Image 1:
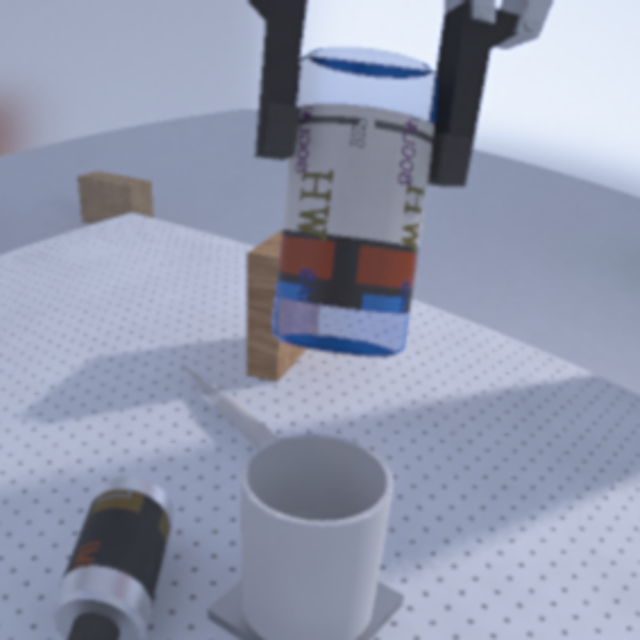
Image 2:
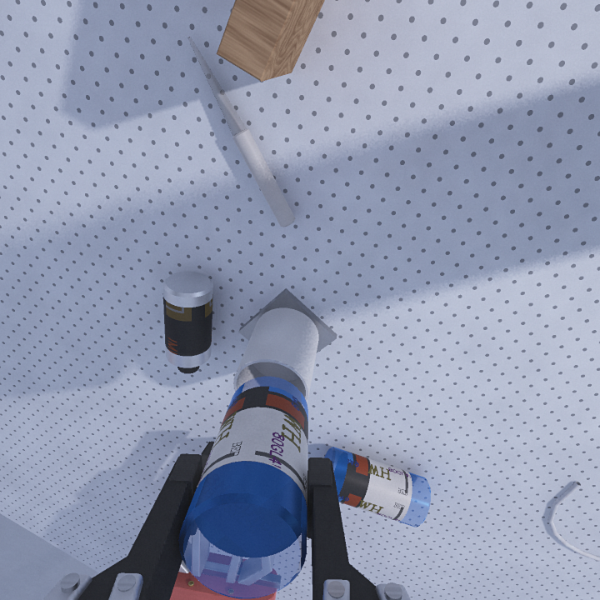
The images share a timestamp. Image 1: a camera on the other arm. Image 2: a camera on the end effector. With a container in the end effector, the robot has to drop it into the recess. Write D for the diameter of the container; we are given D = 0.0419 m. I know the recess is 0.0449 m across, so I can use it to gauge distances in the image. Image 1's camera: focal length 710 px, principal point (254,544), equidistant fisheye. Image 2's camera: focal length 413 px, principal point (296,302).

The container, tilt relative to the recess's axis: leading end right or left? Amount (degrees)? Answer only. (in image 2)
2.2 deg left
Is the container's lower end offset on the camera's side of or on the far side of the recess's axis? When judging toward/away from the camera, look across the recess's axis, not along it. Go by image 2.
Camera's side
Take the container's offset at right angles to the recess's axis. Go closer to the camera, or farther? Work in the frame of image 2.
Farther.
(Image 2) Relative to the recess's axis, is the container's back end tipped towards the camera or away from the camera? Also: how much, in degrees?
17.9 deg towards
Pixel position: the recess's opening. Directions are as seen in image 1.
(317,475)
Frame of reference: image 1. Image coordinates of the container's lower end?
(337,344)
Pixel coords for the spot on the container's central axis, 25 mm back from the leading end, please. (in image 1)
(347,266)
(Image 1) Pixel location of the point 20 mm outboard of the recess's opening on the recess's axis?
(320,422)
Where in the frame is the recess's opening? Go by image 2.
(270,389)
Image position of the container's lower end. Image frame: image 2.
(269,410)
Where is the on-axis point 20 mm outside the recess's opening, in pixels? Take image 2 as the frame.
(263,413)
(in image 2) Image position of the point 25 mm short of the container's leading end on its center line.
(263,437)
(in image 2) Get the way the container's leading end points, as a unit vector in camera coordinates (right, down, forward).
[0.03, -0.25, 0.97]
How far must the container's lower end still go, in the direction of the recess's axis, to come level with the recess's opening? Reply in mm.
36.3 mm
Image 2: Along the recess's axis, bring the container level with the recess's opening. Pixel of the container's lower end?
(281,366)
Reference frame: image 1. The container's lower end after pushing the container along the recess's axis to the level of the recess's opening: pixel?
(330,439)
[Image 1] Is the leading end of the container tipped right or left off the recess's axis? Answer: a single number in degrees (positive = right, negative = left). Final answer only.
-3.2
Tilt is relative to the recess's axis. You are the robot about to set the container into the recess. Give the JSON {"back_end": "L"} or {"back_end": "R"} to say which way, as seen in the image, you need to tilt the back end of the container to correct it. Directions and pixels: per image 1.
{"back_end": "L"}
